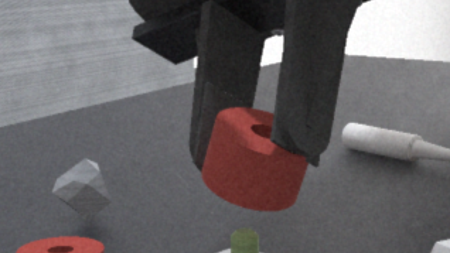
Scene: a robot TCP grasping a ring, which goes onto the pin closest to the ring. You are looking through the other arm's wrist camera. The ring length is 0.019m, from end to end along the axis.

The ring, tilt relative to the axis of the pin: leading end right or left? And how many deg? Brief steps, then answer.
Leading end at (249, 185)
10 mm back along its center line: (258, 157)
If it were straight, that would be at (249, 153)
The difference has a component of 8.6 px right
At about 3.31 px/mm, that's 8.6 / 3.31 = 2.6 mm
Its top leans asin(2.6 / 10) = 15° that way, so its leading end points left
Final answer: left, 15°
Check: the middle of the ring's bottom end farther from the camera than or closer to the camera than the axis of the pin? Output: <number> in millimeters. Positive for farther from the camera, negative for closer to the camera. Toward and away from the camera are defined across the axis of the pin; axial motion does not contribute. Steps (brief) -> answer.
Leading end at (249, 185), pin at (244, 230)
Gap along the axis ≈ 12.7 mm
Pushed straight on, it lands at (249, 224)
Its miss has a component of 5.5 px farther from the camera
Scale that way ≈ 0.98 px/mm
Offset = 5.5 / 0.98 = 5.6 mm
Final answer: +5.6
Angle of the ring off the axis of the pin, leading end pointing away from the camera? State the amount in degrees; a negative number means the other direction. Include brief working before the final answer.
Leading end at (249, 185)
10 mm back along its center line: (258, 157)
If it were straight, that would be at (249, 153)
The difference has a component of 1.7 px closer to the camera
At about 0.75 px/mm, that's 1.7 / 0.75 = 2.3 mm
Its top leans asin(2.3 / 10) = 13° that way, so its leading end points farther from the camera
Final answer: +13
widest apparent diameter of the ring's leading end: 99 px
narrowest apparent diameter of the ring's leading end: 45 px
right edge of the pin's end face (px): (252, 230)
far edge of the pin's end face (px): (244, 227)
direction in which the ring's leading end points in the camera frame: [-0.31, 0.83, 0.47]
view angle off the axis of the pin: 72°
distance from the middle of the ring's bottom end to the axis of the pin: 5.9 mm
